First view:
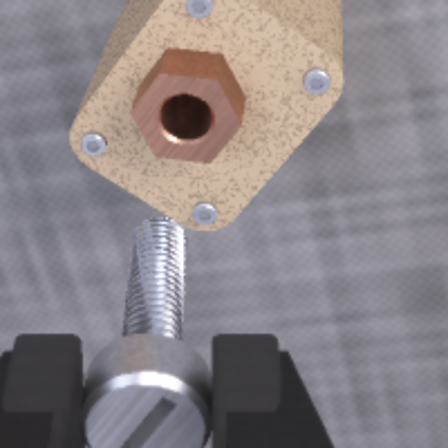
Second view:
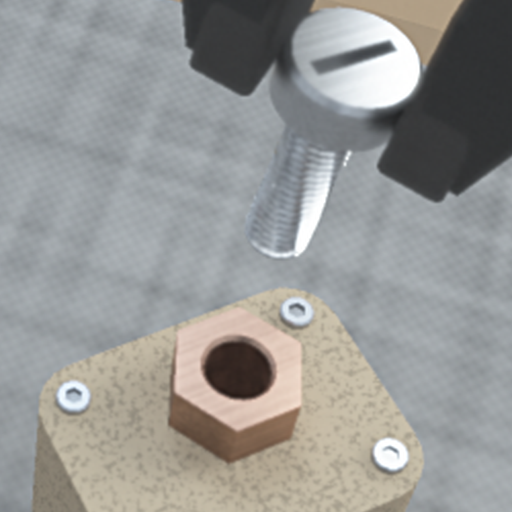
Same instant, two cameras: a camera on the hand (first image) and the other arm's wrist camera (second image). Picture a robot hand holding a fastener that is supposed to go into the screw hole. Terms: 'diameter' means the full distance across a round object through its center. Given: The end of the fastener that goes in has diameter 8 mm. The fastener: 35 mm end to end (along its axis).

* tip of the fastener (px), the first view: (159, 237)
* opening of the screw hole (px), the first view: (185, 119)
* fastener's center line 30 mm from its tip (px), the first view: (147, 397)
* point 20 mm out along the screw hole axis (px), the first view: (168, 188)
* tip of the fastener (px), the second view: (274, 233)
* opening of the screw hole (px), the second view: (238, 367)
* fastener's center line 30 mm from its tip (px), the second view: (342, 83)
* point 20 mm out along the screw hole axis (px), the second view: (258, 286)
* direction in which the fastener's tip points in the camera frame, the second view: [-0.10, 0.61, 0.79]
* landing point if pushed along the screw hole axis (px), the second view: (241, 368)
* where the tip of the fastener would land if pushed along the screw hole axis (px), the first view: (188, 119)
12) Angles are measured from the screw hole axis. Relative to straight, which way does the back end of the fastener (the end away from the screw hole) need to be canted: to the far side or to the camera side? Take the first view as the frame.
Far side
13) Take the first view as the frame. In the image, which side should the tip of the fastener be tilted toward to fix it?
Right
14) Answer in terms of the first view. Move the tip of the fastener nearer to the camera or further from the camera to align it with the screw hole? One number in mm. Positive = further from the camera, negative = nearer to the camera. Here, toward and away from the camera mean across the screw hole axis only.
0
